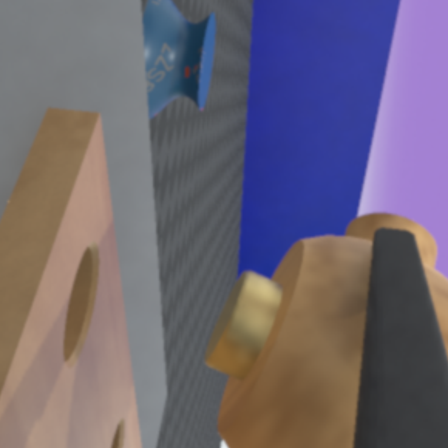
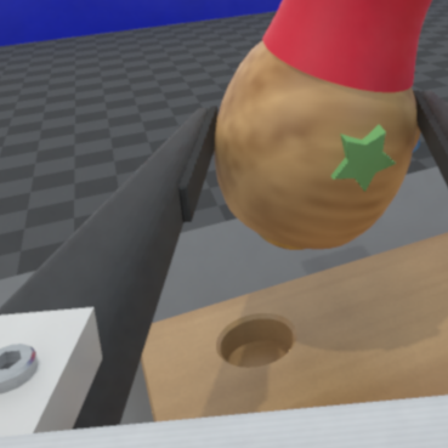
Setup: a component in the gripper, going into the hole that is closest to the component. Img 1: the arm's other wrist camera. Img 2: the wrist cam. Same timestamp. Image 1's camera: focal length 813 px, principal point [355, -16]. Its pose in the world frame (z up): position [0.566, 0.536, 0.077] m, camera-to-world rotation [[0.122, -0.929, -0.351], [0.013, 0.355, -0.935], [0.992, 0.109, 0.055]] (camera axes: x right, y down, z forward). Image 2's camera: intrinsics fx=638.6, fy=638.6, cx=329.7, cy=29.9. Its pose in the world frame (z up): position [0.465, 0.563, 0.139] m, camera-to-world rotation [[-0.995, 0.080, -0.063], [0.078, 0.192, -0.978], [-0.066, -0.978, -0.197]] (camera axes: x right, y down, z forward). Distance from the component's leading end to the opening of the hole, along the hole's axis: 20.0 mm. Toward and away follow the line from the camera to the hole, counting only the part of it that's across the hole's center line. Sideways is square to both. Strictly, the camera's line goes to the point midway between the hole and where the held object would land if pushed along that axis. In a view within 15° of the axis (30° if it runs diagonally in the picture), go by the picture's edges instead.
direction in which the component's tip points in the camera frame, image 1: [-0.89, -0.45, -0.09]
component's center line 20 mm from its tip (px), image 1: [337, 366]
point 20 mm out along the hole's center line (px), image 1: [221, 315]
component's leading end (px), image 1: [225, 315]

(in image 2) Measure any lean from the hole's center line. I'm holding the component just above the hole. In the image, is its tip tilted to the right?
No

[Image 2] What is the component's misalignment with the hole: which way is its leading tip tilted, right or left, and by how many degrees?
Left, 19 degrees
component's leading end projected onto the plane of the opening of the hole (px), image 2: [292, 310]
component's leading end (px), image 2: [285, 229]
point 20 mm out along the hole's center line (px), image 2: [248, 252]
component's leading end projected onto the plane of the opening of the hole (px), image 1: [98, 304]
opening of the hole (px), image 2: [256, 338]

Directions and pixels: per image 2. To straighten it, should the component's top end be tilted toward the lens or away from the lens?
Away from the lens, 7 degrees.

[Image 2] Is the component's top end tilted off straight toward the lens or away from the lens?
Toward the lens, 7 degrees.

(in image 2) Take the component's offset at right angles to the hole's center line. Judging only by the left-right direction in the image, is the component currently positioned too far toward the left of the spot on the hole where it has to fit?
No

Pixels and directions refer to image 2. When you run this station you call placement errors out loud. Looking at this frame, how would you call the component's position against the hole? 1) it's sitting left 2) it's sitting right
2
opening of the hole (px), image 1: [82, 303]

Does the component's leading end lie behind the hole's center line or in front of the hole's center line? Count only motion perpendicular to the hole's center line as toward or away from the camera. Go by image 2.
behind

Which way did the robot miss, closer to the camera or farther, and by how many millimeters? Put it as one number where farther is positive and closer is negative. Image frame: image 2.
+7.8 mm

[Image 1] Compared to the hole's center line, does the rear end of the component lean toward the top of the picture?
no
